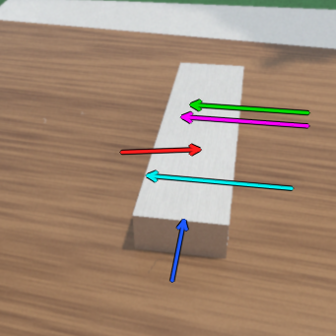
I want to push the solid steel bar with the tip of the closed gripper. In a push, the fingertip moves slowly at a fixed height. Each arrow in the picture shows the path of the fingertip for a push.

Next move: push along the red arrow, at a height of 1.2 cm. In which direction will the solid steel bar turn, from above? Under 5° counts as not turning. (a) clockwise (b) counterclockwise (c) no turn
b
